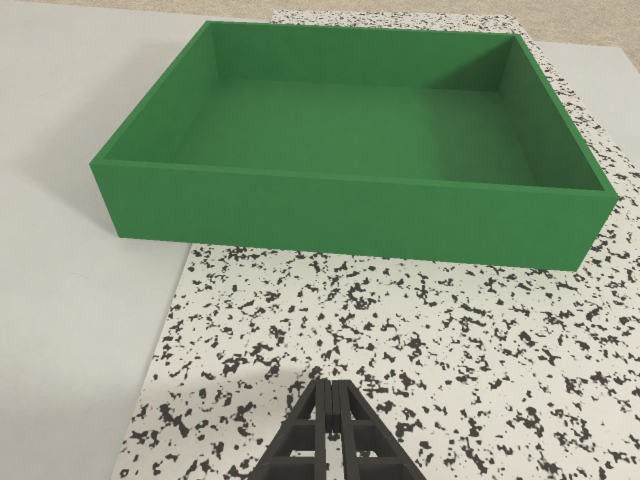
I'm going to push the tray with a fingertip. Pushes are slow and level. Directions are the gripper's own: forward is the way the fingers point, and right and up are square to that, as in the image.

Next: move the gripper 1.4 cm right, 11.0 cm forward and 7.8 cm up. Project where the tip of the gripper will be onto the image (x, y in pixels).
(352, 163)

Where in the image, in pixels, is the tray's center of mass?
(350, 132)

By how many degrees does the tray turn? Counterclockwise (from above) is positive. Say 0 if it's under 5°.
0
